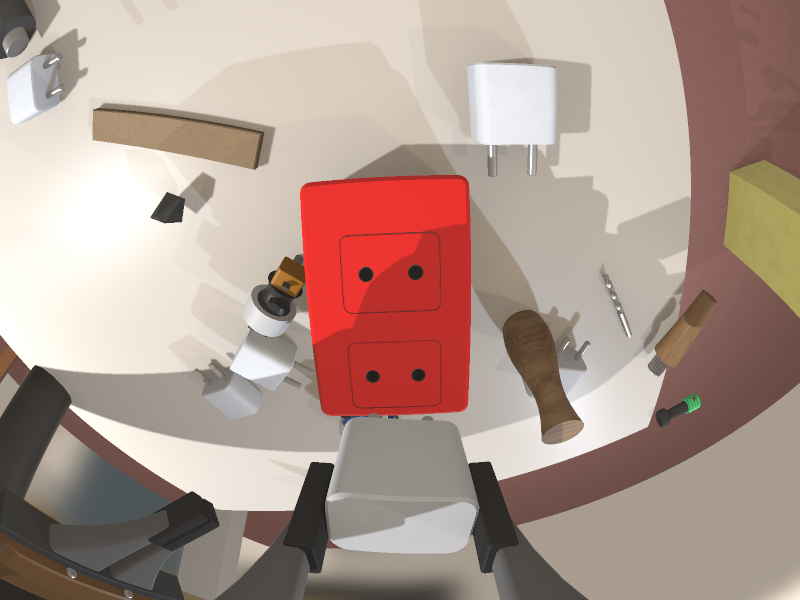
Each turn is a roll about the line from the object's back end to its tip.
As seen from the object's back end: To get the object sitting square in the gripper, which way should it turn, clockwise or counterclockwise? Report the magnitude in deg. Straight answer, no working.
counterclockwise, 4°

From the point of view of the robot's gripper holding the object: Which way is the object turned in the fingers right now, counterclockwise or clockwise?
clockwise

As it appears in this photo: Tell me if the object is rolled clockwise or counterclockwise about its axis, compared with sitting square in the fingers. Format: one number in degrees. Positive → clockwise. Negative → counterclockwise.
4
